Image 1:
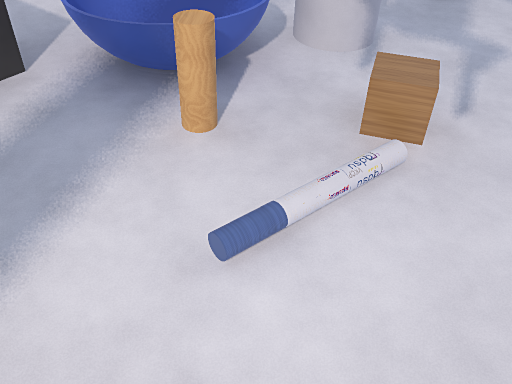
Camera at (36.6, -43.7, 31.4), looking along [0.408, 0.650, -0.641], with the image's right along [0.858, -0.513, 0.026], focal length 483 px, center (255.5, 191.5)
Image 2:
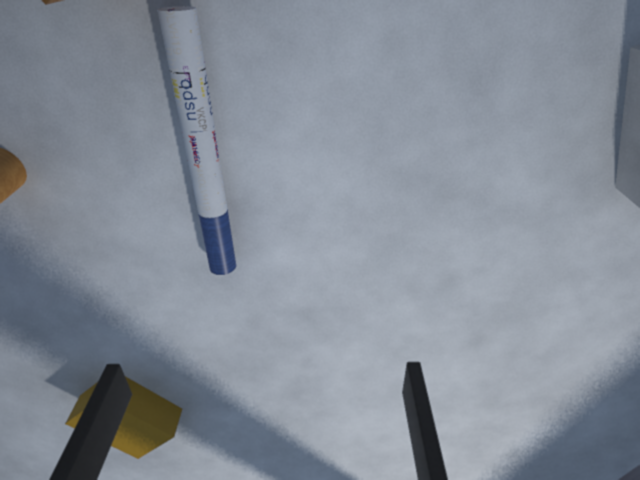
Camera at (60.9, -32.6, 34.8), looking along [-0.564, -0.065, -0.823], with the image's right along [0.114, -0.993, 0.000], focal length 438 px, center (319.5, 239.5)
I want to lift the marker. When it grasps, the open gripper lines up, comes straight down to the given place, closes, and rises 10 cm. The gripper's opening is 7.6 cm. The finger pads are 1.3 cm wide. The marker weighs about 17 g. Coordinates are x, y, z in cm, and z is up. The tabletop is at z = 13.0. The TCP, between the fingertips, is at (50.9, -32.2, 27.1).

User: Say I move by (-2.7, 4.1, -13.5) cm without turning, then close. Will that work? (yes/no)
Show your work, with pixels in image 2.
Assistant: Open fingertips: (145, 203) and (282, 202)
Their height above the table: 0.6 cm
Way in: clear.
The fingers overlap it by 1.0 cm from their tips.
Width at the pads: 1.5 cm
Once gripped, the pads press on it head-on.
Weight: about 17 g
Center of mass: (204, 160), 2.8 cm horizontally from the middle of where it's gripped
The pads can hold that.
Answer: yes
